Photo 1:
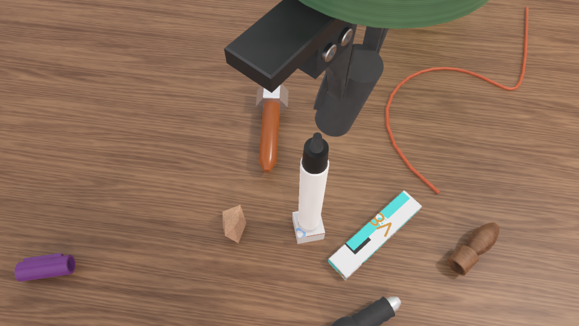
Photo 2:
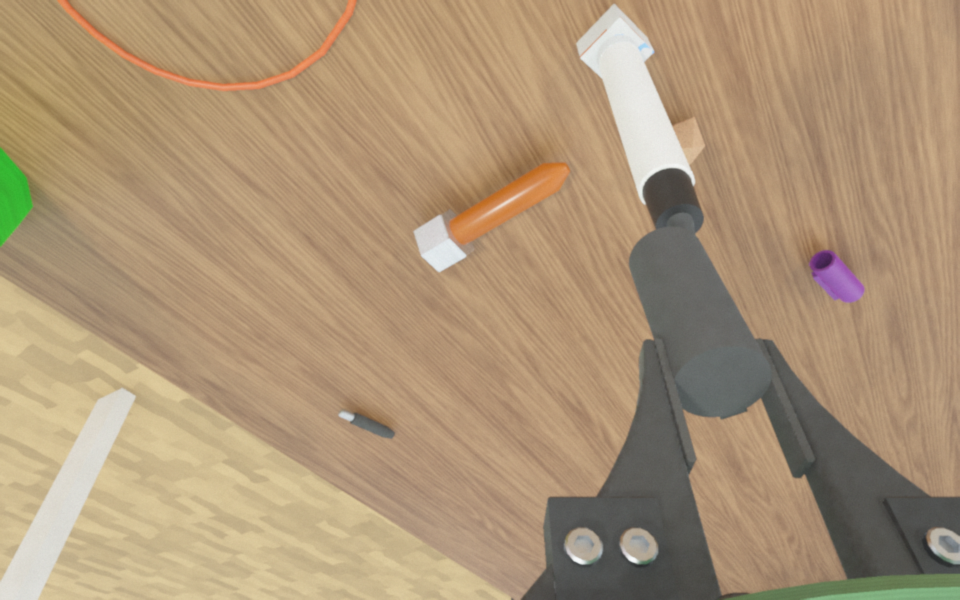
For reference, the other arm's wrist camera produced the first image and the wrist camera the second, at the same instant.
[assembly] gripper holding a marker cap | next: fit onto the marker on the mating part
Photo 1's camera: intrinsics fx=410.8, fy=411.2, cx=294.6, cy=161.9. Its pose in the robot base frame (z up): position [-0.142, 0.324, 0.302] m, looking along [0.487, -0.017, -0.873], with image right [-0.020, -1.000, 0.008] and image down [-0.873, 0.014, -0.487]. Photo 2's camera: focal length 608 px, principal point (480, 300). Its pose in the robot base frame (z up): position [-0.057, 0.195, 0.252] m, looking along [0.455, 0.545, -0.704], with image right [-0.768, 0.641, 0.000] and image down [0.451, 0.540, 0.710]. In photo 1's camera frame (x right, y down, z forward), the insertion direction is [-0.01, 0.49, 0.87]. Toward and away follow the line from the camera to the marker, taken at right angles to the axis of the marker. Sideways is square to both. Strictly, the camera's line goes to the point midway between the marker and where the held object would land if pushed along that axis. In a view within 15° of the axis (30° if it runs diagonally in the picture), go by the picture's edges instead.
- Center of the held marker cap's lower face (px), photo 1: (333, 120)
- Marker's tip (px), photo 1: (317, 135)
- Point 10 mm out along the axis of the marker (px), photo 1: (318, 124)
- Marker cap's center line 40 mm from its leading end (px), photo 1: (357, 70)
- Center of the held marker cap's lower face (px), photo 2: (665, 258)
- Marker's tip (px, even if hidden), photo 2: (689, 249)
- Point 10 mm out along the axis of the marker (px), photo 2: (699, 275)
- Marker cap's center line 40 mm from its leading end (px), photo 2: (713, 365)
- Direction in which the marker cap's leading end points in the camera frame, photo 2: [0.02, -0.58, 0.82]
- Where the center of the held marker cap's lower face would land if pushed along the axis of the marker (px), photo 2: (659, 240)
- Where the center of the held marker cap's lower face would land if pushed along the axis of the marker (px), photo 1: (331, 128)
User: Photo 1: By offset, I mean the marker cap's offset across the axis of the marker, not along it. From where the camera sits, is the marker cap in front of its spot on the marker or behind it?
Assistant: behind
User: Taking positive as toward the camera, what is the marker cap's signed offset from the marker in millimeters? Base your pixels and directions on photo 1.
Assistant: -6 mm
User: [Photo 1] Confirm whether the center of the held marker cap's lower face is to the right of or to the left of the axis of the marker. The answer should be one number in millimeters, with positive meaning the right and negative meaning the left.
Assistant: 7
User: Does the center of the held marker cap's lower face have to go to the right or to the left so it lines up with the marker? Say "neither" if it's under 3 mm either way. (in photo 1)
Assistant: Left
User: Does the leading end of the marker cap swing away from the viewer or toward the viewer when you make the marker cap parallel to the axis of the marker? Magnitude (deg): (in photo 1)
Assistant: Toward, 4.3°
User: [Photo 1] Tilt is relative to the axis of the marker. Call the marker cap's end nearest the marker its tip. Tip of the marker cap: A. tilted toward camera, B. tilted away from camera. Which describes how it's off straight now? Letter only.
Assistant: B
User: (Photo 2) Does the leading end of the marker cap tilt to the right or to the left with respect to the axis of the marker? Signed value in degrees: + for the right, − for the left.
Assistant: -3.6
